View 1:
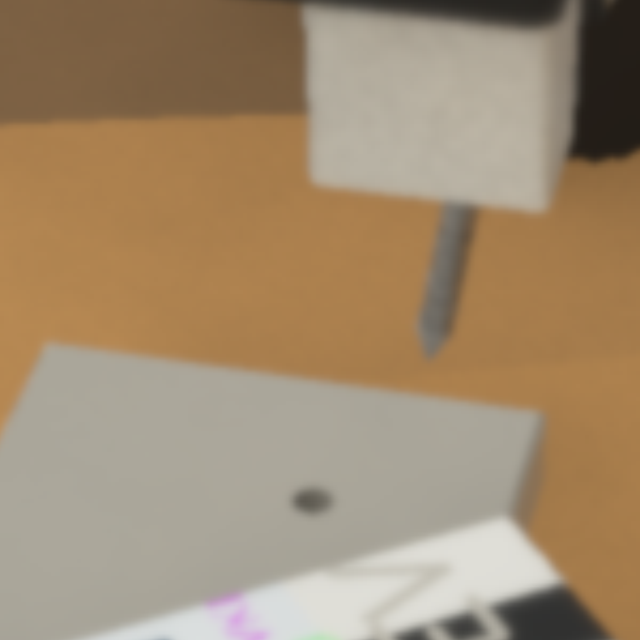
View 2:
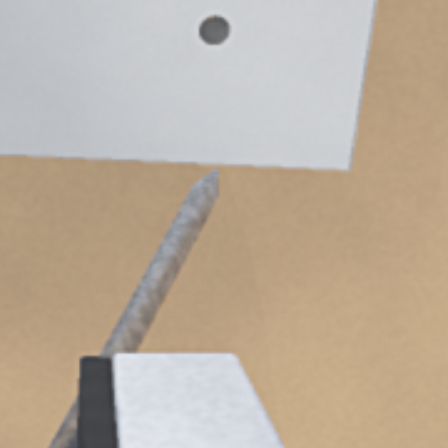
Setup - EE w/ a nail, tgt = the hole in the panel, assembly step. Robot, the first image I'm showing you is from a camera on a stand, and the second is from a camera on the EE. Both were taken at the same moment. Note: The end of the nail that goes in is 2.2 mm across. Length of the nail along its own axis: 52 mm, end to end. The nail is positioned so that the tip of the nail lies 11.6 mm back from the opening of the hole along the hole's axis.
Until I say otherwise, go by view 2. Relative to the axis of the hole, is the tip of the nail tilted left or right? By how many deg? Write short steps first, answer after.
Tip at (217, 170)
30 mm back along its center line: (86, 412)
If it were straight, that would be at (245, 372)
The difference has a component of 165.6 px left
At about 15.22 px/mm, that's 165.6 / 15.22 = 10.9 mm
Its back end leans asin(10.9 / 30) = 21° that way, so its tip points right
Answer: right, 21°
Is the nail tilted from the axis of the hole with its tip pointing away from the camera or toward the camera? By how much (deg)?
toward, 5°
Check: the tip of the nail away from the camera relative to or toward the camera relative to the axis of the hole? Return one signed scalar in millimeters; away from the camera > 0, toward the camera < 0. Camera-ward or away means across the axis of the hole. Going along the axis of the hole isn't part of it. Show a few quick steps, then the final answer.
View 2: tip at (217, 170), hole at (214, 30)
View 1: tip at (428, 358), hole at (313, 500)
Let g be the gap along the axis, d the offset away from view 2's camera, and s the offset to the right in view 2
s ≈ -1.4 mm
In view 2 it looks 10.5 mm out along the axis: 0.37 g + 0.93 d + 0.01 s = 10.5
In view 1 it looks 8.5 mm out along the axis: 0.8 g + 0.01 d + 0.6 s = 8.5
Solving: g = 11.6 mm, d = 6.7 mm
Answer: 6.7
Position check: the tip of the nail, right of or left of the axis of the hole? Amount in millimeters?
left, 1.4 mm
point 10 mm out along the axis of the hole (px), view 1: (314, 366)
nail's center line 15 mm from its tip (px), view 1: (460, 211)
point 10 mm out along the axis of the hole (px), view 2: (222, 79)
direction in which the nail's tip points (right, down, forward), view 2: [0.38, -0.65, 0.66]
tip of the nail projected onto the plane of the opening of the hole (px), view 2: (209, 109)
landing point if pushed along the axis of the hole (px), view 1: (424, 514)
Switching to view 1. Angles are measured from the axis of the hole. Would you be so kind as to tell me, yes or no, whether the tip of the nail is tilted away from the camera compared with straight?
Yes
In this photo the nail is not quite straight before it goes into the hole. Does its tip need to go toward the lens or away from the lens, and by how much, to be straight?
Toward the lens, 21°
